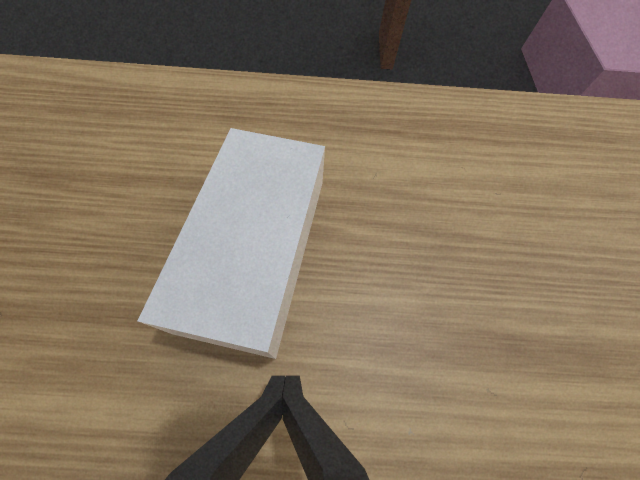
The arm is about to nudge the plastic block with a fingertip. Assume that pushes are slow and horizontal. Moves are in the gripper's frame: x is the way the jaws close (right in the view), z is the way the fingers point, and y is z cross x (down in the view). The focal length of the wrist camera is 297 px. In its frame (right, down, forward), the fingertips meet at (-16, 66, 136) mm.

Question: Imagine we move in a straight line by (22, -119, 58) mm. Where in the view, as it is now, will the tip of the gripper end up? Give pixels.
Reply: (327, 159)

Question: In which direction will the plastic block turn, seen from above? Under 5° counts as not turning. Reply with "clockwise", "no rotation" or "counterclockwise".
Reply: no rotation
